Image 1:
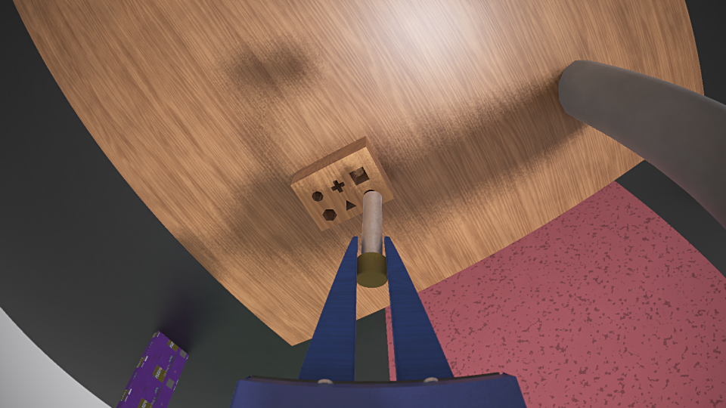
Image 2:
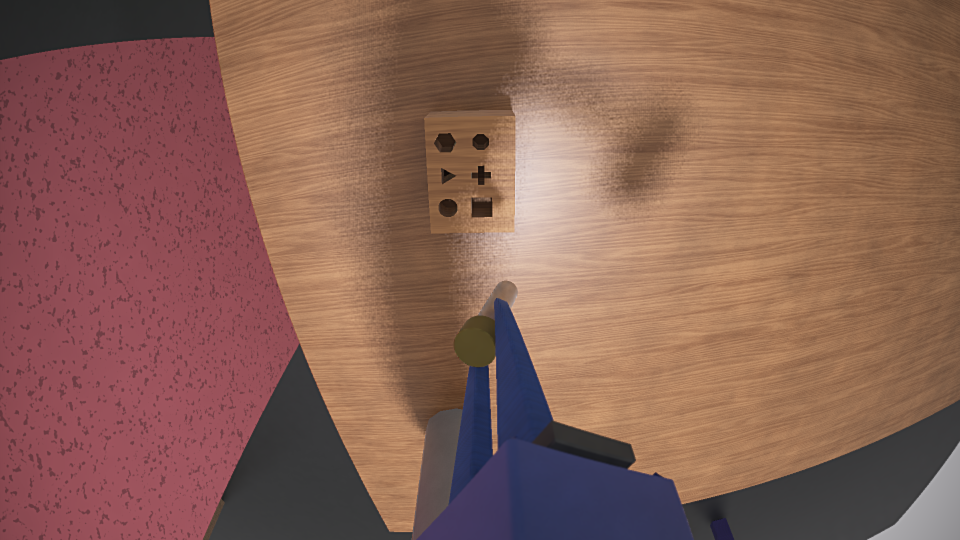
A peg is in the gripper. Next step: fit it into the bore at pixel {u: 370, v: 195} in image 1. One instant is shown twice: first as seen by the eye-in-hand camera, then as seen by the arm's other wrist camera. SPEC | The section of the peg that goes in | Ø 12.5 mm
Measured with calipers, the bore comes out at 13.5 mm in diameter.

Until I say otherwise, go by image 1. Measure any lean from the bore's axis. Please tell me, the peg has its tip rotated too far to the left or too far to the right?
Too far to the right.
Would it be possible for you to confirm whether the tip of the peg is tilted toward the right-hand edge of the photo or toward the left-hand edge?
It is tilted toward the right-hand edge.
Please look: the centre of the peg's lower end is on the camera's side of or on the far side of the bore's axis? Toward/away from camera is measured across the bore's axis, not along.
camera's side
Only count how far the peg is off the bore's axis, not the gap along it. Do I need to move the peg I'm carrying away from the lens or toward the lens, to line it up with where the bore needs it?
I need to move it away from the lens.
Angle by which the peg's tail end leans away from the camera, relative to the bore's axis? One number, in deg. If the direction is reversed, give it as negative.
16
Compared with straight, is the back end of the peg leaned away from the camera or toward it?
Away from the camera
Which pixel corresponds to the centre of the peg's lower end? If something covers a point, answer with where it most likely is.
[372, 197]
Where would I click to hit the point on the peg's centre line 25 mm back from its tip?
[372, 225]
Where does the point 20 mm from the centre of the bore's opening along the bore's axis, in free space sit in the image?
[371, 205]
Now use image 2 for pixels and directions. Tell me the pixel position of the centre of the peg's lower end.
[506, 291]
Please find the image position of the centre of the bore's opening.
[447, 208]
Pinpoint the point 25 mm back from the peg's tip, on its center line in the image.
[496, 309]
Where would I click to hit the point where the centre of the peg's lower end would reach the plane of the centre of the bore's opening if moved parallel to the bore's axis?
[500, 231]
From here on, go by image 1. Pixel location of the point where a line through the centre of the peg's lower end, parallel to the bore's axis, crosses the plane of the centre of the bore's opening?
[370, 155]
